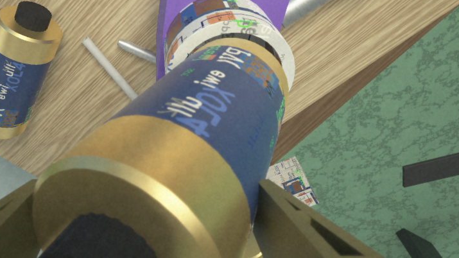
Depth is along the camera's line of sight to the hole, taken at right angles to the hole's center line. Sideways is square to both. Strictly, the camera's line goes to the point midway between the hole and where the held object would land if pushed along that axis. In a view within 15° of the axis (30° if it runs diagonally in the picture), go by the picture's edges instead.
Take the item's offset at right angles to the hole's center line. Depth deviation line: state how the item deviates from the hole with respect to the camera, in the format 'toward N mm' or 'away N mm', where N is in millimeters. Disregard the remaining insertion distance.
toward 3.6 mm

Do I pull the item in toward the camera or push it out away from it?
Push it out away from the camera, 3.6 mm.

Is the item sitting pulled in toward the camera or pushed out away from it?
Pulled in toward the camera, 3.6 mm.

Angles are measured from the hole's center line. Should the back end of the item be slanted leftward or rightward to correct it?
It should be slanted rightward.

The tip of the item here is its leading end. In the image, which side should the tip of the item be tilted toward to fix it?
Left

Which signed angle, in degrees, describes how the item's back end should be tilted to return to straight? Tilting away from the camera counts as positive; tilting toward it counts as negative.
+19°
